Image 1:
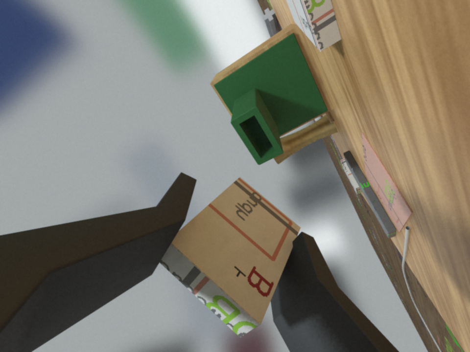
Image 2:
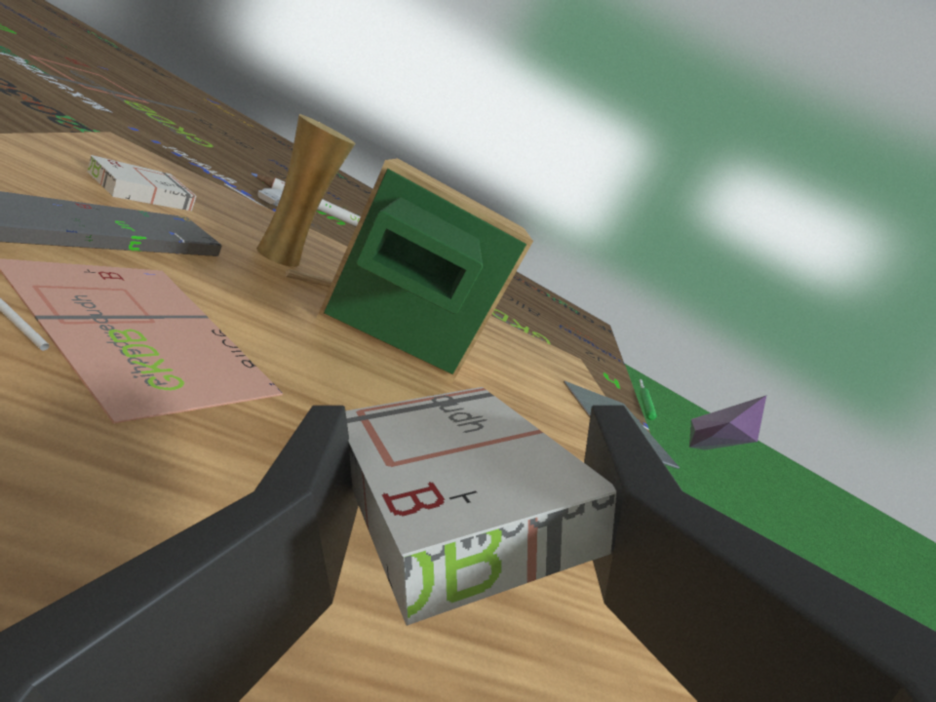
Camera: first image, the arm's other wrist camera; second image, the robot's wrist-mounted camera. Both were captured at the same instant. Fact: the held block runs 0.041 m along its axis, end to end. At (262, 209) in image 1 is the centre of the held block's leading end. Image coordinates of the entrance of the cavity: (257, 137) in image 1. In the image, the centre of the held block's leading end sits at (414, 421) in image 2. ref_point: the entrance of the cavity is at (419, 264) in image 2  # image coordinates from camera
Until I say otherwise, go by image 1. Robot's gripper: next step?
Swing the held block's back end 22 degrees to the right and 10 degrees away from the viewer, pivoting on its leading end. Twist it 28 degrees clockwise, as seen from its back end. Shift the held block 11.9 mm away from the viewer. Then slide it straight in.
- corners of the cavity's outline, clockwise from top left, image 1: (238, 124), (254, 115), (275, 151), (260, 158)
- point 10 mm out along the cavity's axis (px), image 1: (258, 143)
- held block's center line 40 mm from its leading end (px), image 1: (206, 287)
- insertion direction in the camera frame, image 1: [0.05, -0.53, 0.85]
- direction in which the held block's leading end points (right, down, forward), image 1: [0.44, -0.37, 0.82]
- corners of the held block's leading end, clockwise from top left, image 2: (335, 412), (482, 386), (482, 429), (340, 459)
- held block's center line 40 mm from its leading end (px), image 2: (517, 549)
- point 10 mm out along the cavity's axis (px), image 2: (416, 271)
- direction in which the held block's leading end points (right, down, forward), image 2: [-0.40, -0.26, 0.88]
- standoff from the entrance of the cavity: 93.9 mm
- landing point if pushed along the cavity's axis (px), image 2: (439, 291)
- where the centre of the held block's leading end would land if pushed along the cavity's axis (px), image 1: (257, 121)

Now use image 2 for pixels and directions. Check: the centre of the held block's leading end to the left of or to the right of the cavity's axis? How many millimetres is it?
right, 6.8 mm
